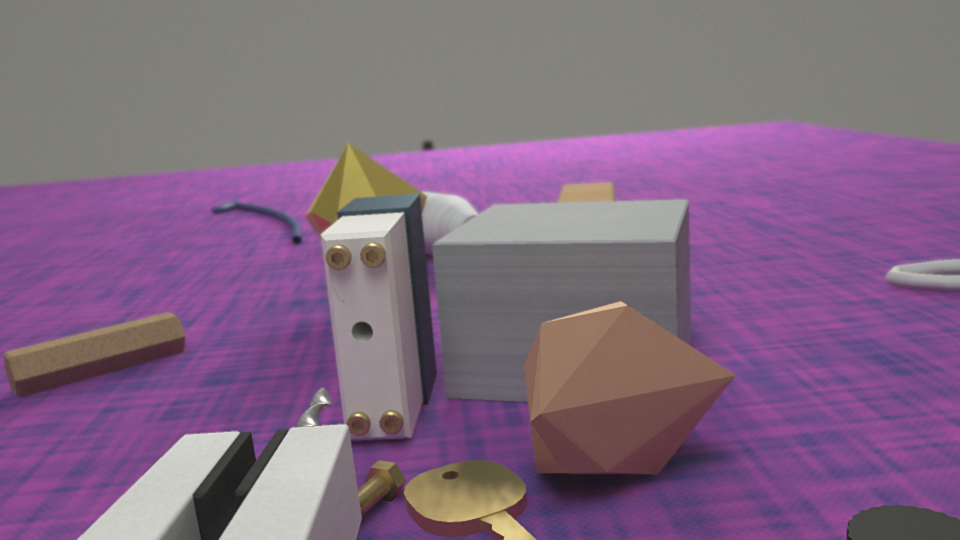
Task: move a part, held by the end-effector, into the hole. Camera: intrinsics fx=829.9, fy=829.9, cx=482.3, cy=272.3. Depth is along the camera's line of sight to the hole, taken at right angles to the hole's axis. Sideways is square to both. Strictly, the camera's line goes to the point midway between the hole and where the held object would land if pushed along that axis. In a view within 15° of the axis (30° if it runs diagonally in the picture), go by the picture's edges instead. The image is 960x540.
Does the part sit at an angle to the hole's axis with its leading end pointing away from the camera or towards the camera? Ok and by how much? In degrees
0°

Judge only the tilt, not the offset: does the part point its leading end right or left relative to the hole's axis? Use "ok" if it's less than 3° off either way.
ok

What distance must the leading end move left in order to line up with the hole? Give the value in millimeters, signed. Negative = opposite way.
0.5
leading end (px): (325, 396)
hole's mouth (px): (362, 331)
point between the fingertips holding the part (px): (272, 478)
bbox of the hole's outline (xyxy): [351, 321, 373, 341]
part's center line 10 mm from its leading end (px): (312, 417)
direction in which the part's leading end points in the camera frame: [0.05, -0.25, 0.97]
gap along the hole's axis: 42.3 mm
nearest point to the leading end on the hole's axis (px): (321, 397)
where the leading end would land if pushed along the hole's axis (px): (365, 330)
